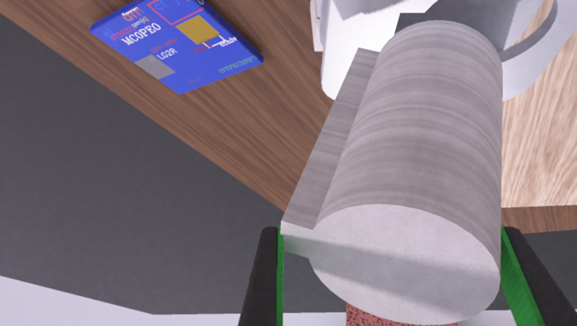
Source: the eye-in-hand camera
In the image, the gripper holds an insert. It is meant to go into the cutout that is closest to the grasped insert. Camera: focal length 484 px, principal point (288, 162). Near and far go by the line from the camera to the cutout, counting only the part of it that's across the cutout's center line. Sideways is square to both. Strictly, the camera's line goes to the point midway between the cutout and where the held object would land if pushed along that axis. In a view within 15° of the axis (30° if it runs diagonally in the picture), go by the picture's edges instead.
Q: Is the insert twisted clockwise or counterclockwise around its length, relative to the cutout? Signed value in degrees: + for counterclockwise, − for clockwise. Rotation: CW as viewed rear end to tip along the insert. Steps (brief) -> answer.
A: Across its tip, its midline runs from (365, 62) to (509, 94)
Matched to the cutout, that would run from (365, 62) to (509, 94)
So it's rolled about 0°
Answer: 0
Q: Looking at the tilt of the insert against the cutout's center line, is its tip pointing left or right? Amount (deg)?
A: right, 9 deg
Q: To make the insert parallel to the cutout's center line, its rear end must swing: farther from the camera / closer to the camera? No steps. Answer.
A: farther
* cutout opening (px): (482, 28)
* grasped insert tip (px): (435, 78)
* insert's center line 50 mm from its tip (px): (415, 181)
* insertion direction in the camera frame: [0.00, -0.90, 0.44]
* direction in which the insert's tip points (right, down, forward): [0.31, -0.65, 0.69]
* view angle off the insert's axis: 32 deg
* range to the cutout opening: 17.8 cm
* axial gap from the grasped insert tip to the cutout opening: 16.1 mm
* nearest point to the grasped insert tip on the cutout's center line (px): (491, 68)
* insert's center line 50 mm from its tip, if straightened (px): (459, 224)
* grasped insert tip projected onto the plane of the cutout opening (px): (429, 39)
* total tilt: 27 deg
